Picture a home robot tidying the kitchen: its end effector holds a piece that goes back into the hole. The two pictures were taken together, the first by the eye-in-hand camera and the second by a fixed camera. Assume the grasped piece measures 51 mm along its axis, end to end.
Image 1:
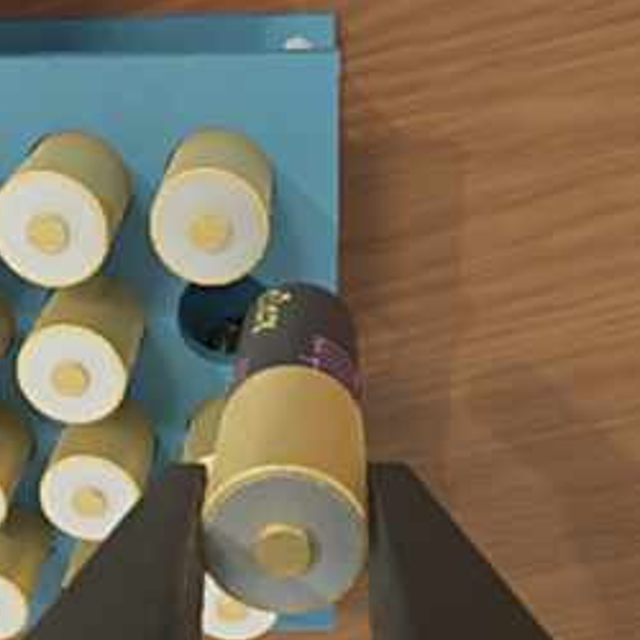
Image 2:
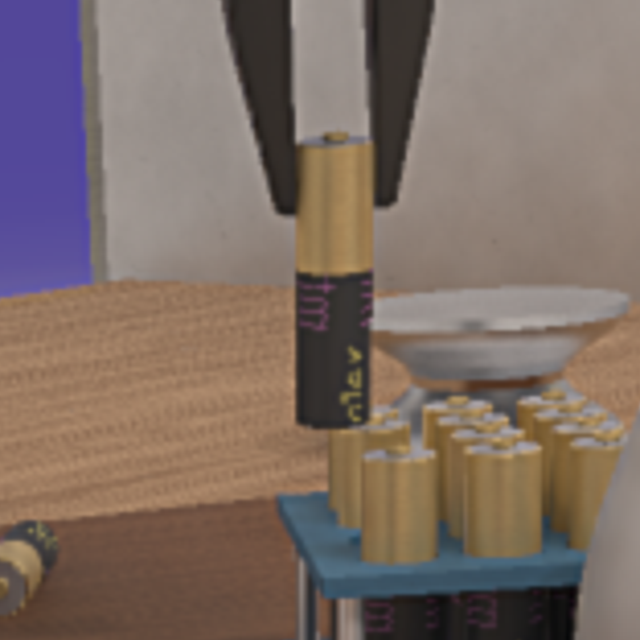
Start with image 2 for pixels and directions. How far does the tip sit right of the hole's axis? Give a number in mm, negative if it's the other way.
-10.0

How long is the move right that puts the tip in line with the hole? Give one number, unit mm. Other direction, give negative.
10.0

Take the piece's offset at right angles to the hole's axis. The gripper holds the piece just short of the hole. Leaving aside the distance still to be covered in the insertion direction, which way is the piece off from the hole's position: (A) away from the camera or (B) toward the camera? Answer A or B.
B

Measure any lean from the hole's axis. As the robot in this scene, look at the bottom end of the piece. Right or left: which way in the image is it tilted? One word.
left

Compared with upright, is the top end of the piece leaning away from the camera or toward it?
toward
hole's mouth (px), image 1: [227, 318]
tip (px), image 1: [299, 337]
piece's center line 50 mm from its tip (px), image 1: [283, 545]
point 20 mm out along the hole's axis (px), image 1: [217, 379]
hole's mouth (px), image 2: [386, 538]
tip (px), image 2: [332, 422]
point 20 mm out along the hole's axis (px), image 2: [385, 432]
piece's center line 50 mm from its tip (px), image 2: [335, 140]
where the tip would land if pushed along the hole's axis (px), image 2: [334, 548]
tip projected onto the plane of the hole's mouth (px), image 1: [300, 269]
